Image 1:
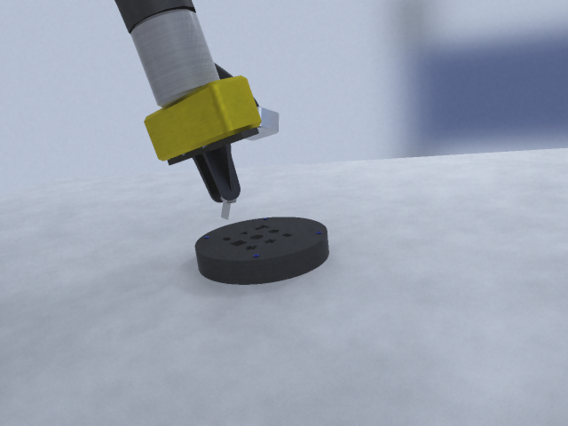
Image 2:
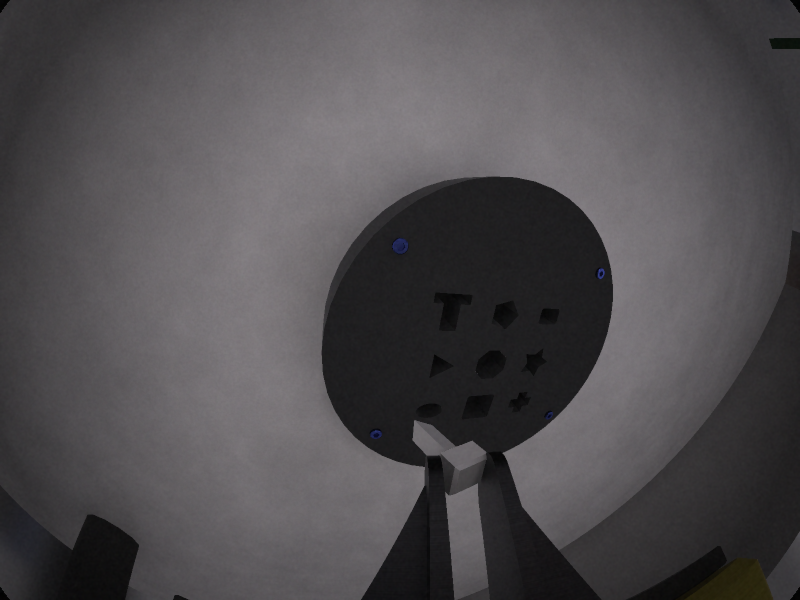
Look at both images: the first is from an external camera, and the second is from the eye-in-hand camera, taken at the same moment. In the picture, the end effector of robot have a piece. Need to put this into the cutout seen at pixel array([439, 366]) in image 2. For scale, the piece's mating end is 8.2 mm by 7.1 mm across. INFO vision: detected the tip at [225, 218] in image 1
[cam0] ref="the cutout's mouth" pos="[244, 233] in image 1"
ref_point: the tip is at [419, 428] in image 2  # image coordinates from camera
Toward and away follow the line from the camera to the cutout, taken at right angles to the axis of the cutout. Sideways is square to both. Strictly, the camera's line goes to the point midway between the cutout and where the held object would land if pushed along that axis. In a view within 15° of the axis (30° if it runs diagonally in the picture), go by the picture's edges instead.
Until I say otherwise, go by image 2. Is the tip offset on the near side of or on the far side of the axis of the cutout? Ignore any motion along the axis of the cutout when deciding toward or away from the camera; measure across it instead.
far side
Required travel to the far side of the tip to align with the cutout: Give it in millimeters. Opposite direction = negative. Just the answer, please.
-6.3
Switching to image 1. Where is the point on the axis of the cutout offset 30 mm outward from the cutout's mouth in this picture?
[240, 204]
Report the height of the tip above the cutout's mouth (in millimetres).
17.5 mm
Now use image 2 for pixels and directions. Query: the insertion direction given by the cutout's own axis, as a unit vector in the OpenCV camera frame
[-0.20, -0.35, 0.92]
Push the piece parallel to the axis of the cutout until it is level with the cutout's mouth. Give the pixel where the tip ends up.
[407, 396]
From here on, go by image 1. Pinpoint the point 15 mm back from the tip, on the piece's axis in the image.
[227, 204]
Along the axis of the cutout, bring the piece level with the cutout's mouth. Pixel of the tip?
[227, 234]
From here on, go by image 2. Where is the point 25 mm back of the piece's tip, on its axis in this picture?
[467, 474]
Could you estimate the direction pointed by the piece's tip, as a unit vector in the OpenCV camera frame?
[-0.47, -0.20, 0.86]
